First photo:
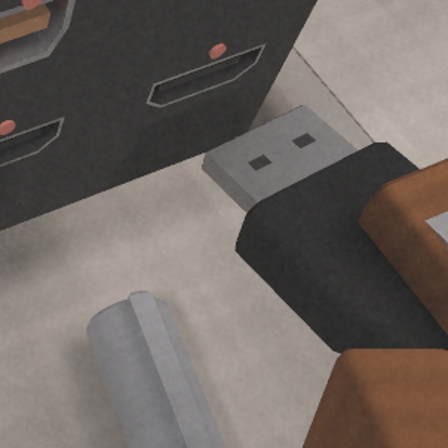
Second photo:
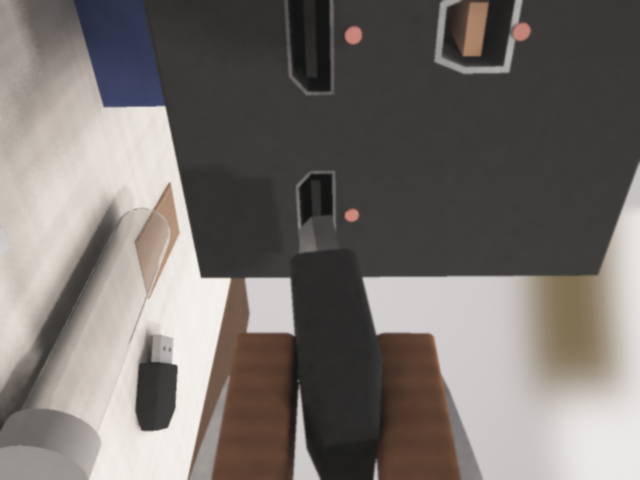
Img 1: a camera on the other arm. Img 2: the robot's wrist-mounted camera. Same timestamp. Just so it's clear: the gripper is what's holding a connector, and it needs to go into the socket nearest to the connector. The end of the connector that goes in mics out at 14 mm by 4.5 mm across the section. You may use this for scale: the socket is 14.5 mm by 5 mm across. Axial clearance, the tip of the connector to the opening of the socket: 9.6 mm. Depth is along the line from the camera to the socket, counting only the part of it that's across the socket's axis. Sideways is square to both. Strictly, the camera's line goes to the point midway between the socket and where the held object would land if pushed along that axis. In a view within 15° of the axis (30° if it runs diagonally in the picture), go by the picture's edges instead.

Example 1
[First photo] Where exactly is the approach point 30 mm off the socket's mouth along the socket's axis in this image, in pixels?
(366, 290)
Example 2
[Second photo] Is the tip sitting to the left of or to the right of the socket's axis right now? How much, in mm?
0.1 mm right
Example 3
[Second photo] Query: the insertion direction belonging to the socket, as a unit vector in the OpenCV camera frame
[0.02, -0.61, 0.79]
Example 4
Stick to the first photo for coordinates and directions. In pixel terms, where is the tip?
(250, 140)
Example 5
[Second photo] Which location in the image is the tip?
(315, 254)
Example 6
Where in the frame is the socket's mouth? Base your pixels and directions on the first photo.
(203, 78)
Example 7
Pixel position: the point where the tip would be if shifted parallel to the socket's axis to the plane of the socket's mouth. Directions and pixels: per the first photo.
(202, 78)
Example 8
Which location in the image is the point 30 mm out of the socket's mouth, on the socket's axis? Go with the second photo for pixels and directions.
(310, 373)
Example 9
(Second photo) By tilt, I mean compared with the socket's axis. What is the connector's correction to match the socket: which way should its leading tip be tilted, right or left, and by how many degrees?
Right, 8 degrees
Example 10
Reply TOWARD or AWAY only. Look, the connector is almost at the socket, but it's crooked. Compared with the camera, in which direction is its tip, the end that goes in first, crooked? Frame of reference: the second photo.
TOWARD
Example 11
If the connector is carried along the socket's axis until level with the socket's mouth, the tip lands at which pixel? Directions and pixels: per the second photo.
(317, 214)
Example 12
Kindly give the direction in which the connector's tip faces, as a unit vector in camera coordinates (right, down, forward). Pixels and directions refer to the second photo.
[-0.12, -0.68, 0.73]
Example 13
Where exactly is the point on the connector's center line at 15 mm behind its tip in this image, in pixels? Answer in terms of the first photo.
(349, 232)
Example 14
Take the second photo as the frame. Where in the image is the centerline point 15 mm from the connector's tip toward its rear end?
(330, 342)
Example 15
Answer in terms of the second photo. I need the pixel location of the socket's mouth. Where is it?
(316, 214)
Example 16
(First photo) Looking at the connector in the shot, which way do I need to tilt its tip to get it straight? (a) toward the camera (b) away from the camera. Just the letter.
a
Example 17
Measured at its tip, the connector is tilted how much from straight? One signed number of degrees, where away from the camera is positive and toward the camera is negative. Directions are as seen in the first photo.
+4°
